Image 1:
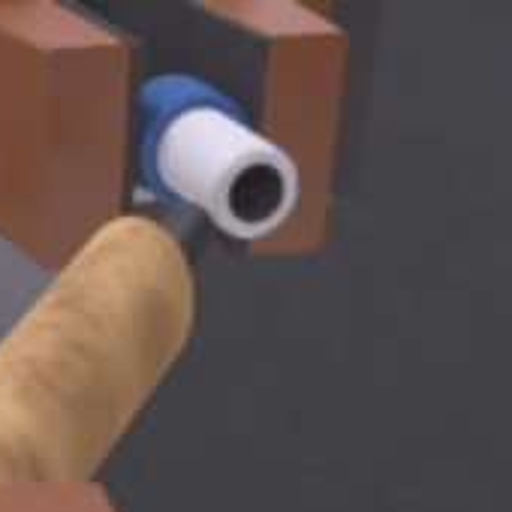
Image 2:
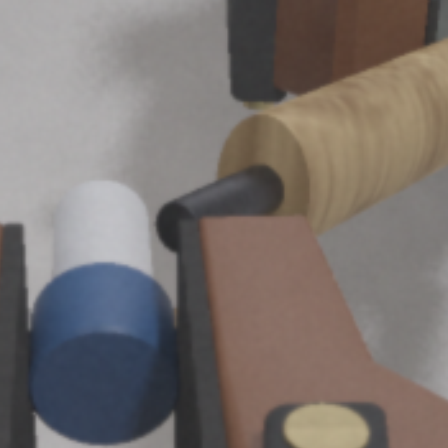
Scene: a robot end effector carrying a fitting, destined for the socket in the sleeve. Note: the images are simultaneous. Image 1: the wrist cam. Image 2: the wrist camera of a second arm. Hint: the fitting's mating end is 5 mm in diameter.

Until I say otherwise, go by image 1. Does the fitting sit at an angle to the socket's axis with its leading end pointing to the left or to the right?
Right
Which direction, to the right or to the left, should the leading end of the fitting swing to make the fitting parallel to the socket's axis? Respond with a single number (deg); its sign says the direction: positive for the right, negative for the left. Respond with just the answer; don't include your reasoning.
-38
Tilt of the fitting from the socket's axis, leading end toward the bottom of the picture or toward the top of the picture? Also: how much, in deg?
10° up
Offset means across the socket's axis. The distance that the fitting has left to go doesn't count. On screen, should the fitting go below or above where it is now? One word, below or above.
above
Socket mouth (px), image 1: x=256, y=193
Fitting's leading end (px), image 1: x=189, y=227
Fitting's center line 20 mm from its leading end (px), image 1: x=107, y=332
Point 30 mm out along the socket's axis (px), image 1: x=407, y=299
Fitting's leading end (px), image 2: x=177, y=228
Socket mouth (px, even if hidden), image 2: x=100, y=219
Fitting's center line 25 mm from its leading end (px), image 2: x=318, y=162
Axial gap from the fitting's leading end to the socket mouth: 2 mm
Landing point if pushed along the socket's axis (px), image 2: x=178, y=238
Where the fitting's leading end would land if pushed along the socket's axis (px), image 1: x=183, y=222
